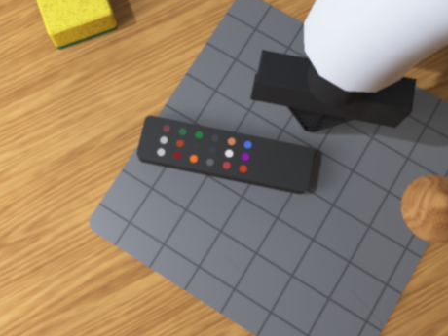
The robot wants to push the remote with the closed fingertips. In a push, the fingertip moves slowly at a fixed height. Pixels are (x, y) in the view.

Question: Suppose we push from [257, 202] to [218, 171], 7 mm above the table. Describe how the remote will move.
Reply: It slides along with almost no turn.
